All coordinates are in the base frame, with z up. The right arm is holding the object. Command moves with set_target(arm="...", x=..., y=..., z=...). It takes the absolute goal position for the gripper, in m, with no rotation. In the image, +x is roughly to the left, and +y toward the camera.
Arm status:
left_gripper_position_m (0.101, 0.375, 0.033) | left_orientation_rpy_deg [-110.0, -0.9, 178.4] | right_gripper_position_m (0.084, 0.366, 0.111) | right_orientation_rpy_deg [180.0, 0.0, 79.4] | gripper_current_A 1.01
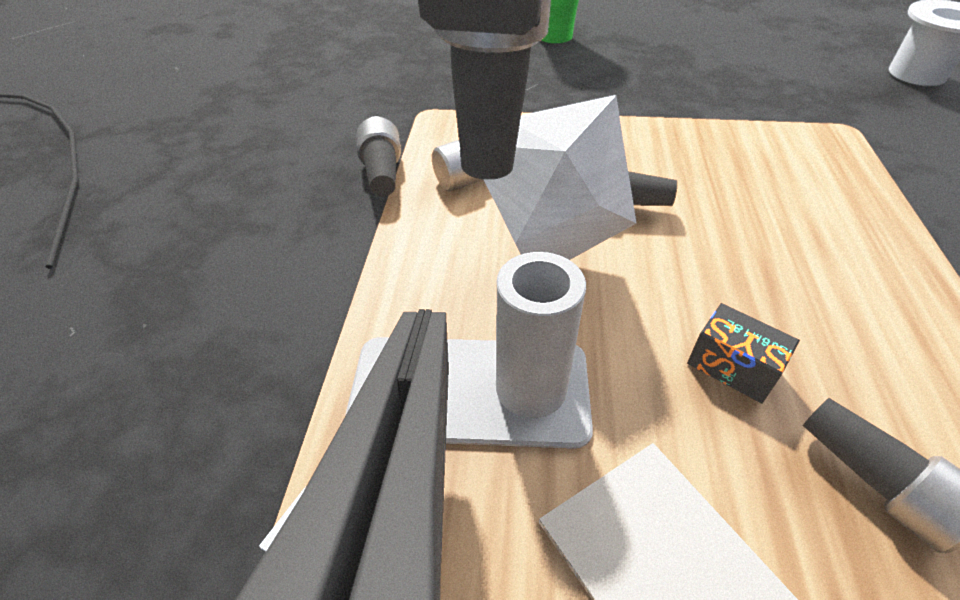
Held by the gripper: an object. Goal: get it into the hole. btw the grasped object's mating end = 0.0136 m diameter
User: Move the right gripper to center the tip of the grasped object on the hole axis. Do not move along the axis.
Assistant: set_target(arm="right", x=0.071, y=0.367, z=0.111)

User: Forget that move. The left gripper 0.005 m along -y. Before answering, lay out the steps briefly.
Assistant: Now at (0.101, 0.375, 0.033)
Move by (0.000, -0.005, 0.000)
x: 0.101 + 0.000 = 0.101
y: 0.375 - 0.005 = 0.370
z: 0.033 + 0.000 = 0.033
Final answer: set_target(arm="left", x=0.101, y=0.370, z=0.033)
